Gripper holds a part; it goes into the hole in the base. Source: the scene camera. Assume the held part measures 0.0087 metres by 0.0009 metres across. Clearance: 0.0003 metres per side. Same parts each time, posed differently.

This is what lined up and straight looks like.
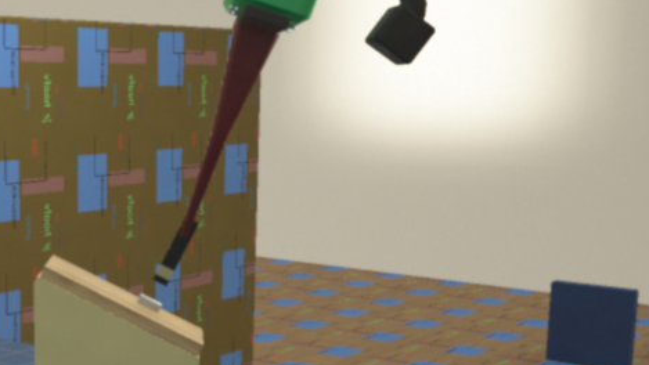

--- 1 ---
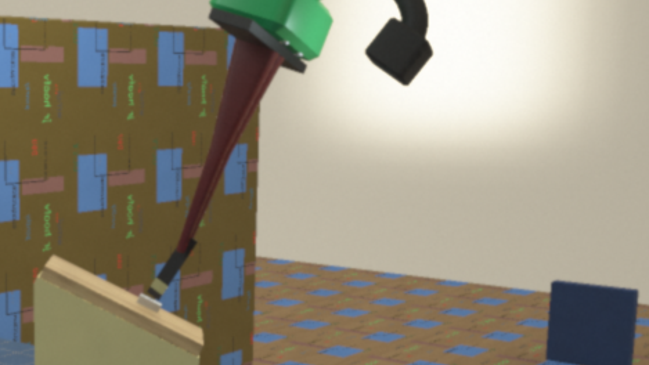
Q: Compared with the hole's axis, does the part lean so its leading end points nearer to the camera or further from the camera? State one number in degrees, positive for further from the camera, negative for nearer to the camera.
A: 2
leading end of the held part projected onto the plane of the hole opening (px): (151, 299)
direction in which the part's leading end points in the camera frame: [-0.52, 0.82, 0.25]

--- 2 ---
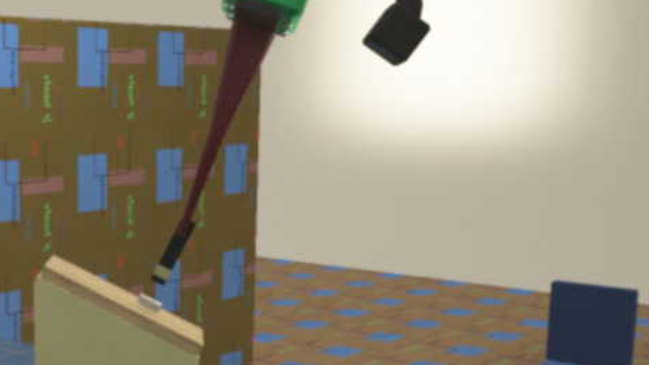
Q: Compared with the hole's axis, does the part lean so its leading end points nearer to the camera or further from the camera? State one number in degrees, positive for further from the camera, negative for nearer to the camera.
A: 3
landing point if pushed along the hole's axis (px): (149, 298)
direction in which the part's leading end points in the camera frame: [-0.43, 0.87, 0.25]

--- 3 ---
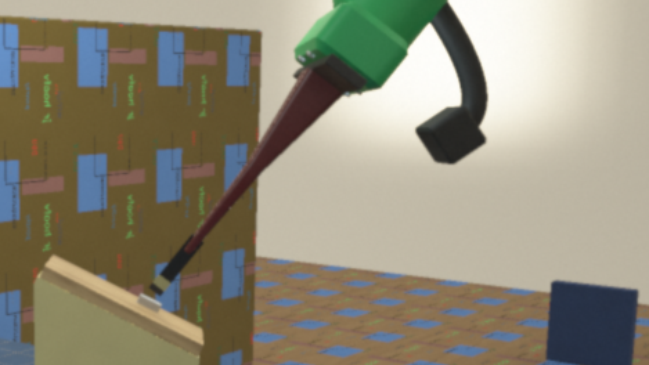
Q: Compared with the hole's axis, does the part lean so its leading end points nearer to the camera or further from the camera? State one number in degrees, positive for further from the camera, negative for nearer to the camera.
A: 3
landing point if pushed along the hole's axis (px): (151, 296)
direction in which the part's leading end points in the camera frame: [-0.59, 0.76, 0.27]

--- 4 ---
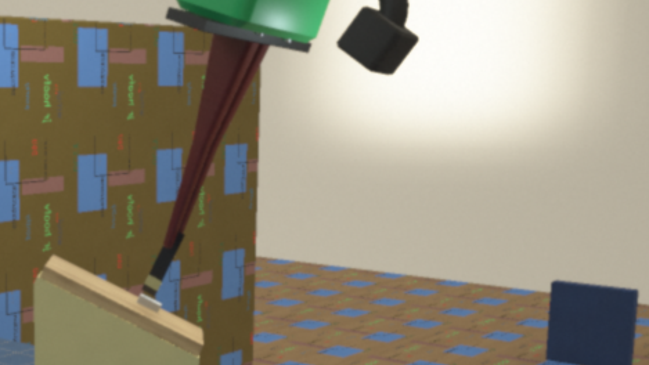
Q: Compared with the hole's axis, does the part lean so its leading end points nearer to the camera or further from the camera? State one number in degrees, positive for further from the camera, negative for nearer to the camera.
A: 10
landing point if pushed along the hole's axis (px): (145, 297)
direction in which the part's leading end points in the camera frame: [-0.38, 0.85, 0.36]

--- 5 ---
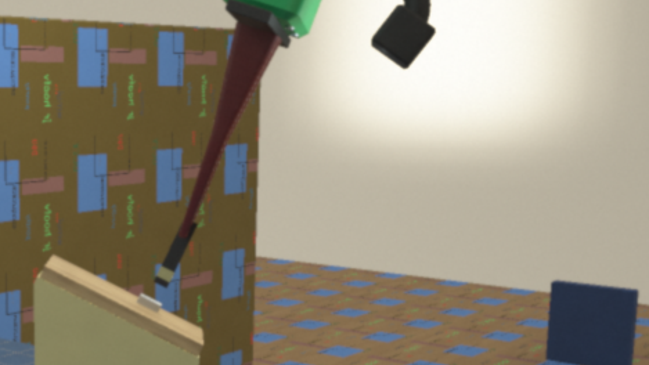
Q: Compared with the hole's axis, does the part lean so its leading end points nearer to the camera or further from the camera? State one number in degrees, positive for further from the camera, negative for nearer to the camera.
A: -2
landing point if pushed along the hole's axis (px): (152, 300)
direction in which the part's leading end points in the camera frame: [-0.41, 0.89, 0.17]

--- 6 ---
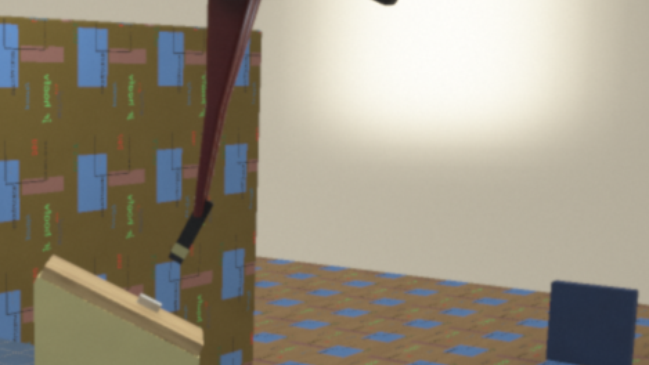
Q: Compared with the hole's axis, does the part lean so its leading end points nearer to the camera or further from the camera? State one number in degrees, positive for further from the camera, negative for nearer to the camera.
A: 11
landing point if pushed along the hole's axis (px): (154, 300)
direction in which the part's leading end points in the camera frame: [-0.40, 0.83, 0.39]

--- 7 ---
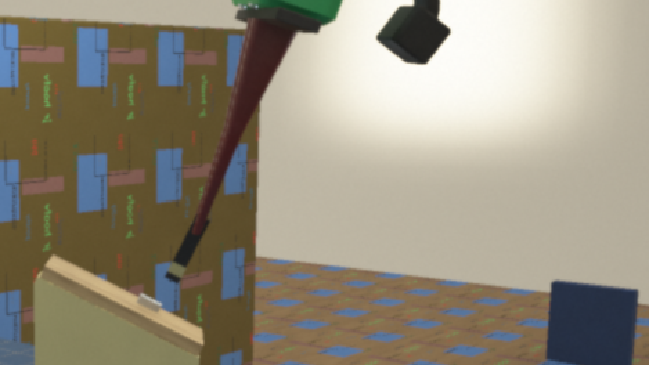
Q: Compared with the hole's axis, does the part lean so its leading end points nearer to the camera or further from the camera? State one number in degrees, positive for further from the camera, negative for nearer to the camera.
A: 3
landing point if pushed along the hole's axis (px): (159, 303)
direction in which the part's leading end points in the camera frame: [-0.42, 0.87, 0.25]
